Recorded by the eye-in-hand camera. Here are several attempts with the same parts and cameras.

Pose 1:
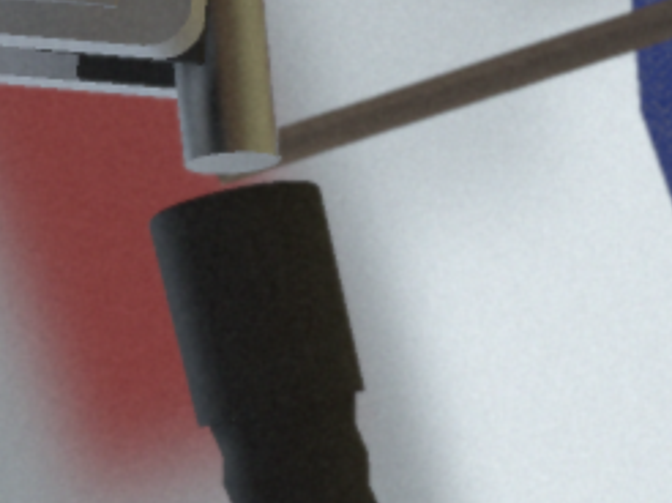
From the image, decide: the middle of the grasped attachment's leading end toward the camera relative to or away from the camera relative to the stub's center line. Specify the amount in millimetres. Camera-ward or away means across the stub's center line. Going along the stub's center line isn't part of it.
Toward, 2.9 mm

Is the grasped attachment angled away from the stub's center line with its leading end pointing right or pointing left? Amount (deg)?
Left, 7.5°

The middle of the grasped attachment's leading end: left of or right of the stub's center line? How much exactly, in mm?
Left, 0.3 mm
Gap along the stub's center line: 5.1 mm

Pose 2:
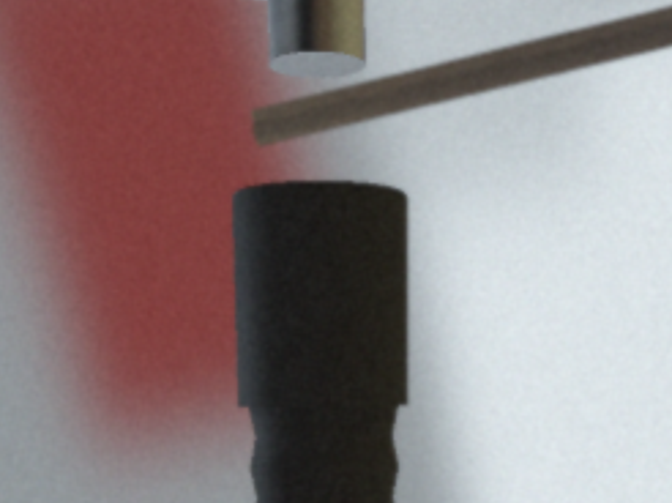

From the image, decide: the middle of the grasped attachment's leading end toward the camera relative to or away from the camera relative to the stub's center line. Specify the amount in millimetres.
Toward, 2.4 mm

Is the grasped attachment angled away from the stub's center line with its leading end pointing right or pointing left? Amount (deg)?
0.0°

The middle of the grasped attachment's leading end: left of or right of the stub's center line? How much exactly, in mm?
0.0 mm
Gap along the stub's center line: 14.6 mm

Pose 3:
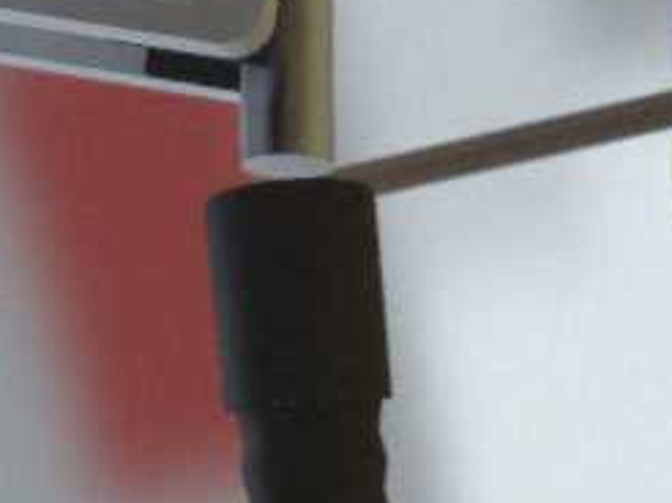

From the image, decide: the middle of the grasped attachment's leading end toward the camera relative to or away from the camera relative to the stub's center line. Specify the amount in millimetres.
Toward, 3.2 mm

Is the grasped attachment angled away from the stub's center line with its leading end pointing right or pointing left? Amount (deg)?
Left, 4.9°

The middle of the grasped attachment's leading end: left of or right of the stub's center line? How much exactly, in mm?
Right, 0.1 mm
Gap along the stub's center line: 4.4 mm

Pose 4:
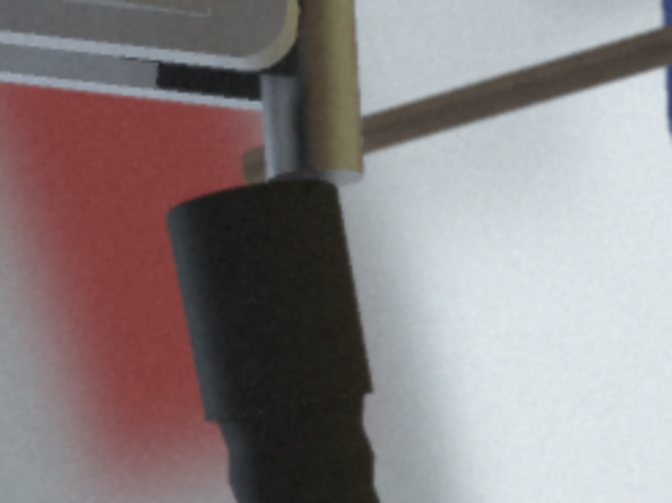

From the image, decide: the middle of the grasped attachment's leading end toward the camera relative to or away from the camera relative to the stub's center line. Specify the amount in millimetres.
Away, 3.0 mm

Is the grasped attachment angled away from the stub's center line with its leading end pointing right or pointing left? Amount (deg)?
Left, 6.8°

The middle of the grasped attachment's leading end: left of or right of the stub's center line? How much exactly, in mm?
Left, 7.4 mm
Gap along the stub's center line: 1.5 mm

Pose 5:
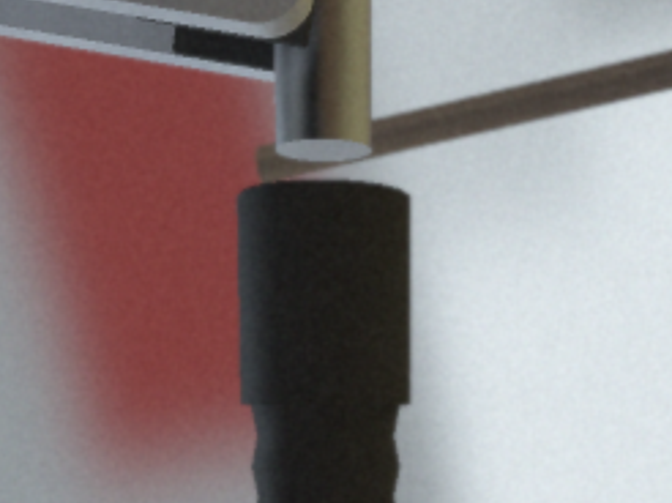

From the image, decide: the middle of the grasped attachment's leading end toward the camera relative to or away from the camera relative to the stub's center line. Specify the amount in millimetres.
0.0 mm

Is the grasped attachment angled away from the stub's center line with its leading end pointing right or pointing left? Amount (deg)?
0.0°

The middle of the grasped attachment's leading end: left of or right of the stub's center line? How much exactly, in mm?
0.0 mm
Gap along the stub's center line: 5.0 mm

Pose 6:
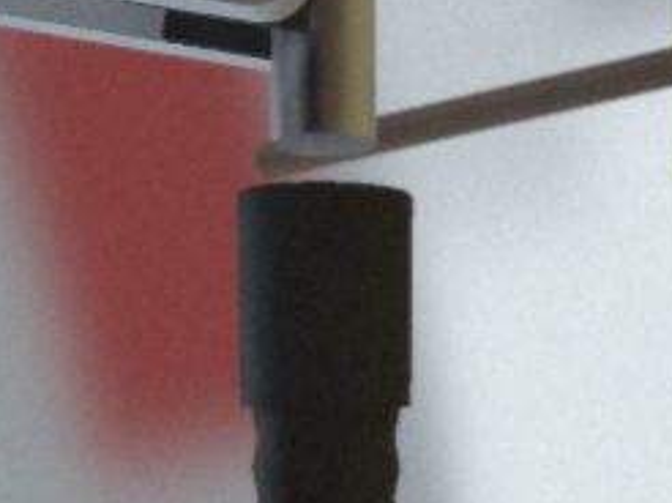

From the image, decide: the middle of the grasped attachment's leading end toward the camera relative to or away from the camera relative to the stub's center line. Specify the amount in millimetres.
Away, 7.9 mm

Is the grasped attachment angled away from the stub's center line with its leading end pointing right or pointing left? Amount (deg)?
Right, 0.1°

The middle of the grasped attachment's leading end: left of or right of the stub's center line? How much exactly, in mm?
0.0 mm
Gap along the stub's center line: 3.7 mm

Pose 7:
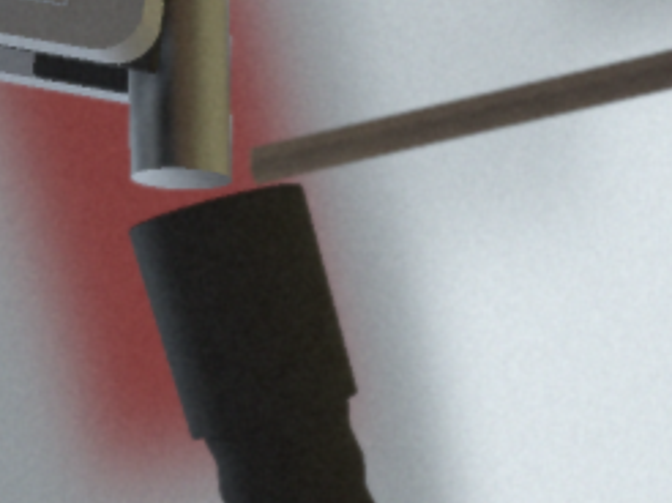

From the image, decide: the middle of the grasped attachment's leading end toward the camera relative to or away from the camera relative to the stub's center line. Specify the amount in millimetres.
Away, 0.1 mm

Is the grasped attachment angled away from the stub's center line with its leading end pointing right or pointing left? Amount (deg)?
Left, 15.6°

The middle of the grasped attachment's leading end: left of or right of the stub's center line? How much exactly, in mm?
Right, 3.6 mm
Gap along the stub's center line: 2.9 mm

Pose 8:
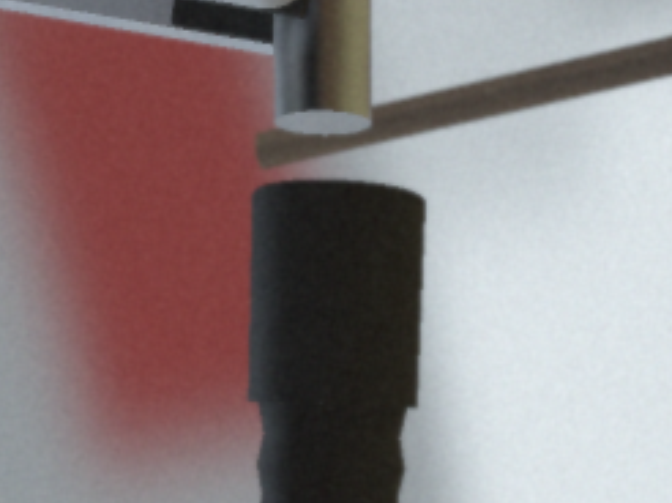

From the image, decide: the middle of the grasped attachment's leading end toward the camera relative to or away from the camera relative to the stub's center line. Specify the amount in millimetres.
Away, 0.1 mm

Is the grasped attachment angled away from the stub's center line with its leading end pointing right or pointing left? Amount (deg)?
Right, 2.1°

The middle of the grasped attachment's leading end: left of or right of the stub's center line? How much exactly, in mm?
Right, 1.8 mm
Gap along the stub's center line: 8.0 mm
